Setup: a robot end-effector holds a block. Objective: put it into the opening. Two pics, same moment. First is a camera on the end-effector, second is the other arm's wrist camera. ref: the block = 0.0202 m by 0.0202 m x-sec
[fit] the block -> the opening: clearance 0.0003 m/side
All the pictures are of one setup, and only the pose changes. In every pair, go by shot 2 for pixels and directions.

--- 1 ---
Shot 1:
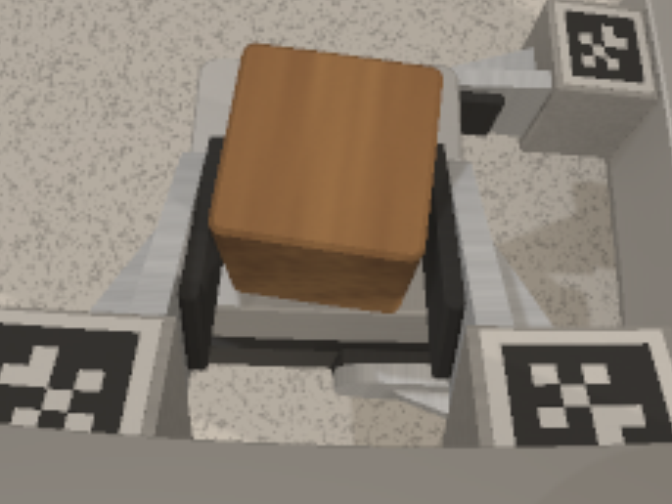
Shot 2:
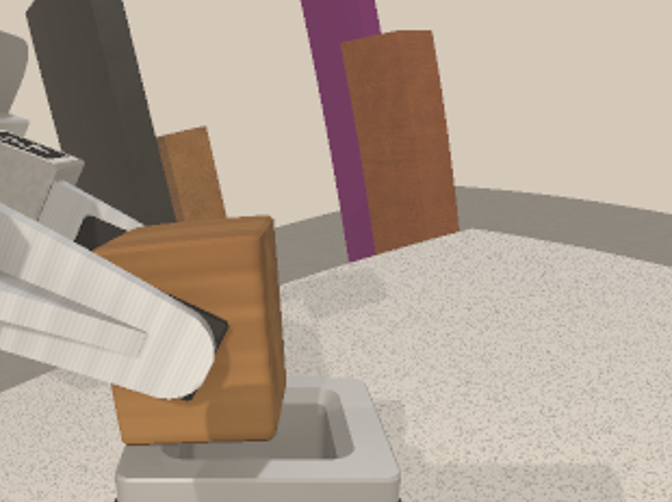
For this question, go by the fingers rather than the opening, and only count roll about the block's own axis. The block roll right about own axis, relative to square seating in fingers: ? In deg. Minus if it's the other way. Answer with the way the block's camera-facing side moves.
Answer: -7
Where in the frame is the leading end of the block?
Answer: (209, 412)
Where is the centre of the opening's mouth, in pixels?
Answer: (257, 418)

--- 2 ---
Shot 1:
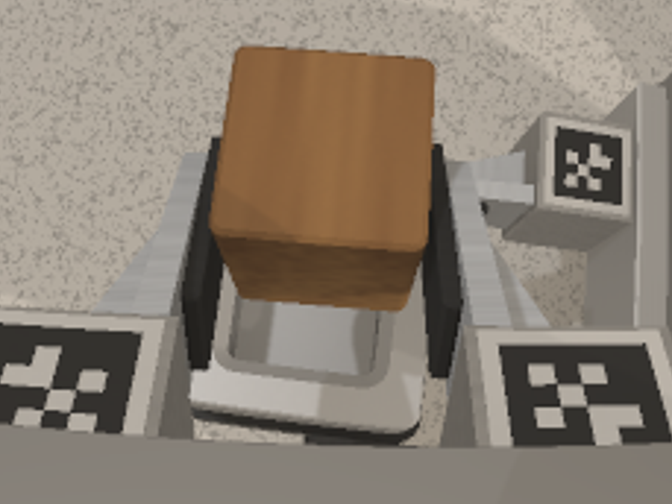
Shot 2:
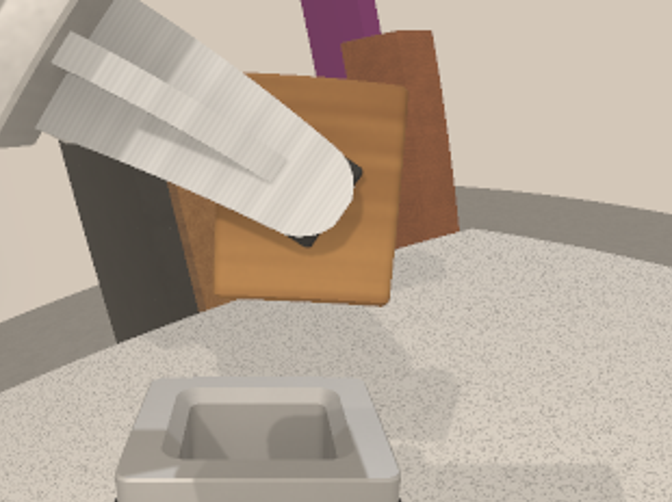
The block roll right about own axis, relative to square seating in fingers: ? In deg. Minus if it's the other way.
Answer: -3
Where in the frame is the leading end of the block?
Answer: (295, 285)
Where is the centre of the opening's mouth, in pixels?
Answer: (257, 418)

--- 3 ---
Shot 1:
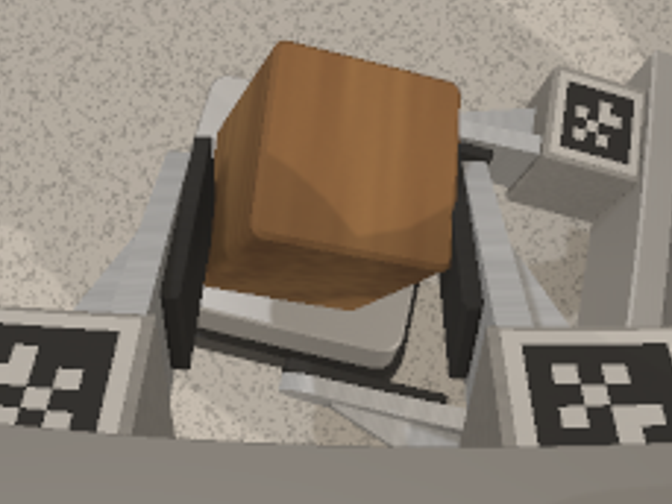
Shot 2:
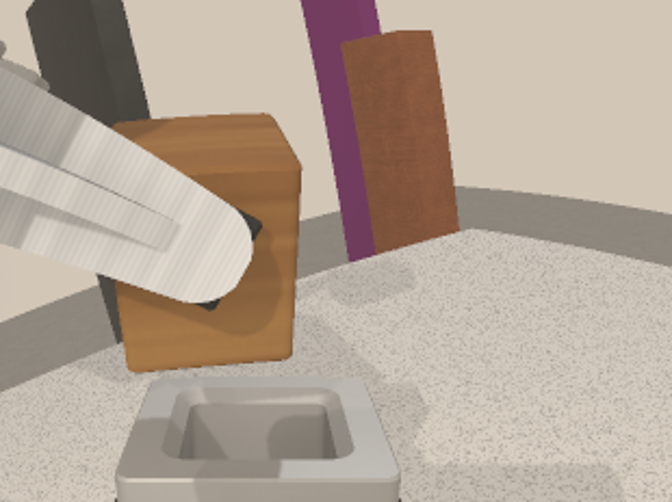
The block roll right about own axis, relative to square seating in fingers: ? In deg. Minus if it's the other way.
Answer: -4
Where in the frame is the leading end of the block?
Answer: (204, 322)
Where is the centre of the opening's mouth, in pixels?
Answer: (257, 418)

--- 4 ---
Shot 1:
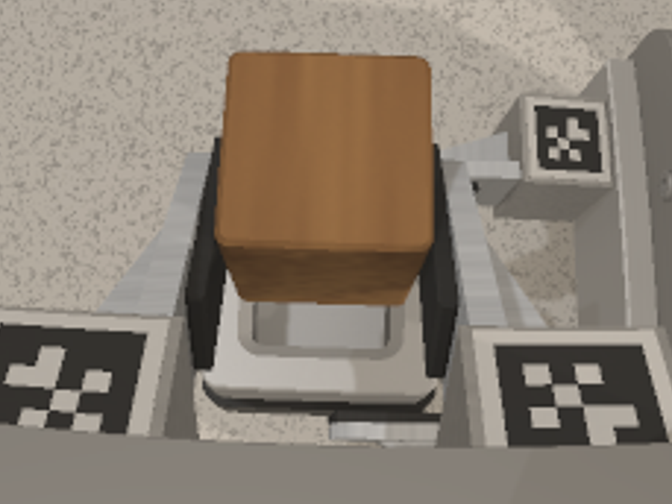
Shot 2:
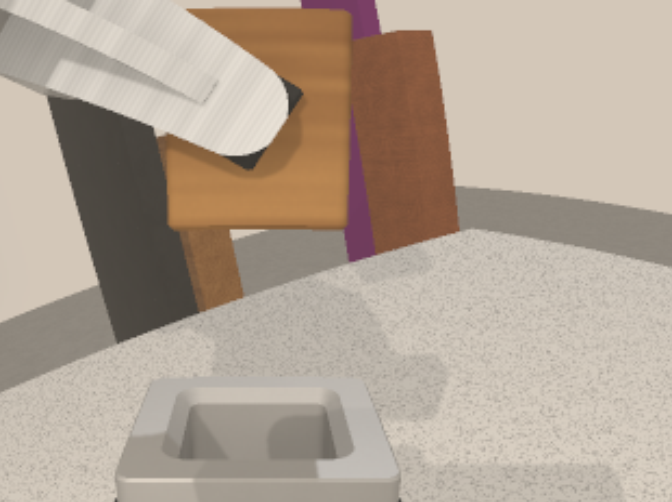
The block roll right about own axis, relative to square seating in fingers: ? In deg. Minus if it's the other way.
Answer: 0
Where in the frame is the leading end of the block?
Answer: (257, 219)
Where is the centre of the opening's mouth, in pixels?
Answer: (257, 418)

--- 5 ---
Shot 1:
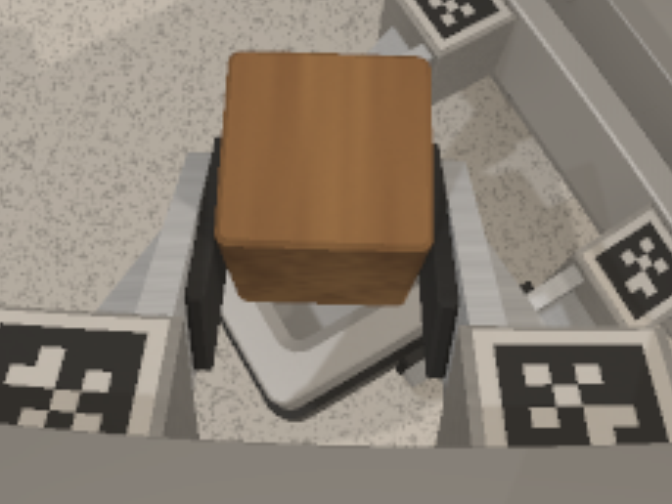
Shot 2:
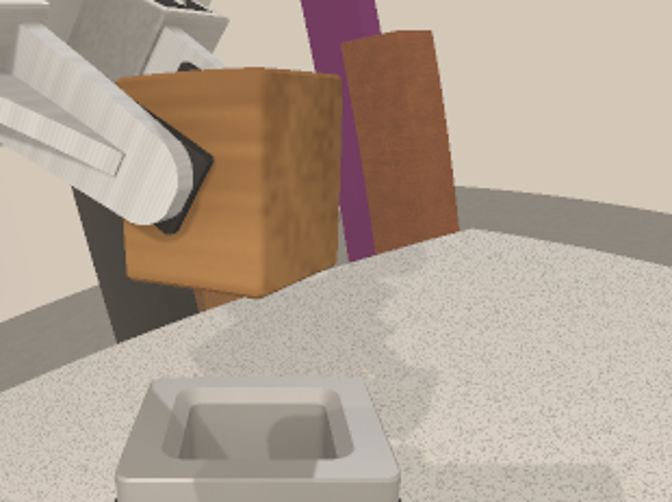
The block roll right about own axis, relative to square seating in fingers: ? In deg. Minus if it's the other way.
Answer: 0
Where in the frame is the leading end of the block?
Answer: (234, 270)
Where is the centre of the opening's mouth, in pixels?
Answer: (257, 418)

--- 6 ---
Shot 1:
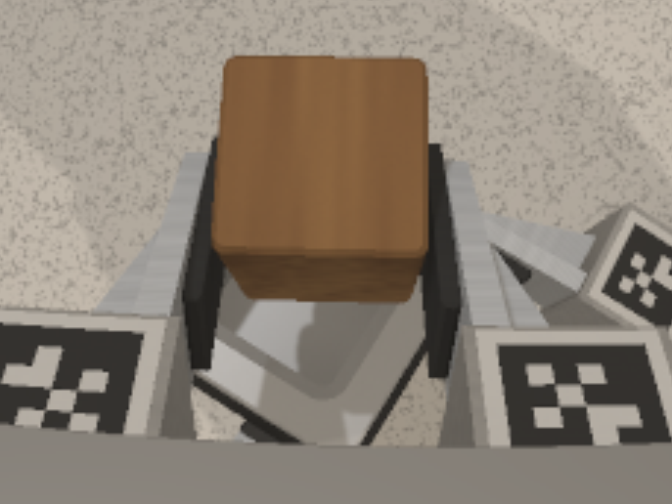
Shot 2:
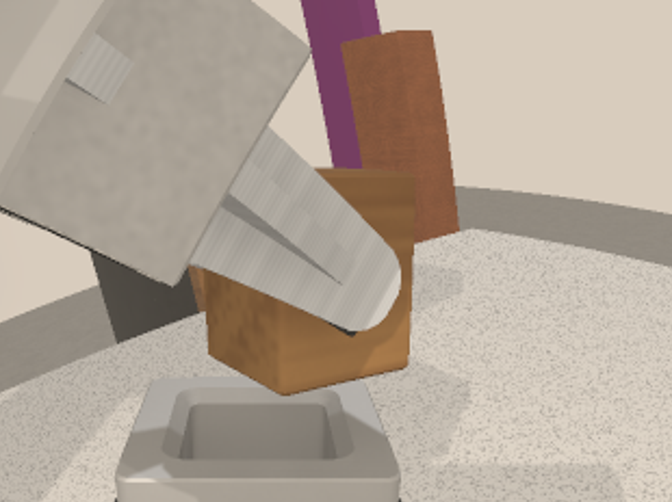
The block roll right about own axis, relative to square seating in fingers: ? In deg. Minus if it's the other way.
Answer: 0
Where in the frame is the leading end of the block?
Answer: (306, 361)
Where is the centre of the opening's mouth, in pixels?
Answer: (257, 418)
